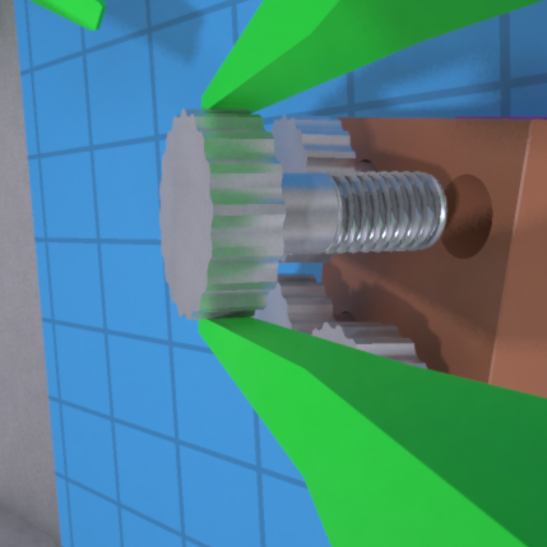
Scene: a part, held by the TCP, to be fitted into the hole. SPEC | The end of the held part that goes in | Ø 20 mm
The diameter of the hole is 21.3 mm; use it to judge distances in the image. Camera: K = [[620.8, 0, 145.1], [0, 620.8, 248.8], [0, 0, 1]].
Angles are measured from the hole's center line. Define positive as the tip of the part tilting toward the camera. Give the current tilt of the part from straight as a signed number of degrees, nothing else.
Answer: -3

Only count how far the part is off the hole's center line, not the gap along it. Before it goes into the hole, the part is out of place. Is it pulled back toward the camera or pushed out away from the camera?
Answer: Pushed out

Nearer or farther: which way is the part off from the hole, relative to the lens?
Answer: Farther

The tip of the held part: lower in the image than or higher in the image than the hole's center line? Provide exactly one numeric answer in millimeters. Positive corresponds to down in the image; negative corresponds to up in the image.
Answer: -1.3

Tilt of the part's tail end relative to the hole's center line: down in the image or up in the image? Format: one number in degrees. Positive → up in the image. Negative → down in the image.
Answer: -2

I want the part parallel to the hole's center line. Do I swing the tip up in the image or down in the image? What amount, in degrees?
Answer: Down, 2 deg

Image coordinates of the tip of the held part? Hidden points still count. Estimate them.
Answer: (422, 210)

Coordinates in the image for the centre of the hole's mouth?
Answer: (463, 216)

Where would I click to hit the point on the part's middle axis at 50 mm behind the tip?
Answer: (232, 214)

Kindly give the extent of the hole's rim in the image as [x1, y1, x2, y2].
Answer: [437, 174, 492, 258]

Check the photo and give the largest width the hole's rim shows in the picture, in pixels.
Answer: 85 px

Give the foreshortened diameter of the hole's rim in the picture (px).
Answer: 55 px

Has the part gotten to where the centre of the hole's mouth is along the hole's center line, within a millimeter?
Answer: No

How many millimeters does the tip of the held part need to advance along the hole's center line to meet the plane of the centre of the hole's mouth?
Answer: 10.5 mm

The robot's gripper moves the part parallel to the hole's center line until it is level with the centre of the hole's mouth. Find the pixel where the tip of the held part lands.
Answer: (461, 211)

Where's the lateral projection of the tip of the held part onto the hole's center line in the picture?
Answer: (424, 216)

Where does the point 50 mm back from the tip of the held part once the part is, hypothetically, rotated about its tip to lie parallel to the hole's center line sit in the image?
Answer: (228, 207)
